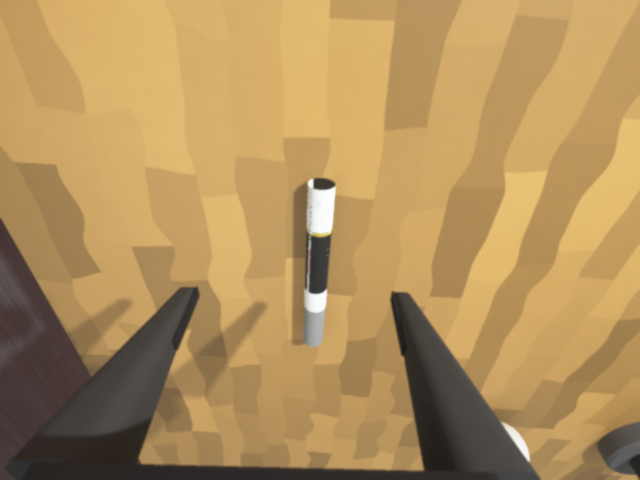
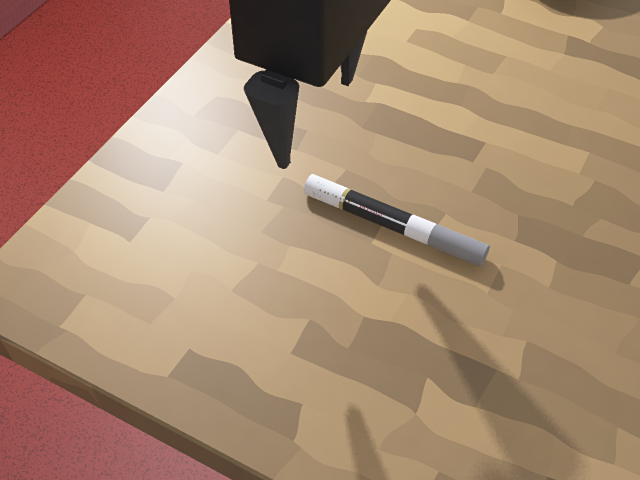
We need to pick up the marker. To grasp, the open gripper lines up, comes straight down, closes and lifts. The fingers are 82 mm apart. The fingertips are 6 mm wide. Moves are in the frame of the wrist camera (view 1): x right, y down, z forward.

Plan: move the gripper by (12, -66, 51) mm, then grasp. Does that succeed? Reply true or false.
false

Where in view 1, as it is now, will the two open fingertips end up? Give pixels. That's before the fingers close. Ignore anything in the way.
(251, 162) and (394, 166)

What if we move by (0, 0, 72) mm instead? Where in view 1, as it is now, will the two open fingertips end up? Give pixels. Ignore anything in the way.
(238, 274) and (367, 277)

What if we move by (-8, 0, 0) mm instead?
(181, 290) and (372, 295)

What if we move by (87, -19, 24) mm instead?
(391, 246) and (556, 250)

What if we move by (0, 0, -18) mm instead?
(182, 297) and (400, 303)

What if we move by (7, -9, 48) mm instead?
(241, 263) and (386, 266)

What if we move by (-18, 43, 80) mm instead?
(212, 339) and (338, 342)

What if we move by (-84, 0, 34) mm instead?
(59, 281) and (216, 285)
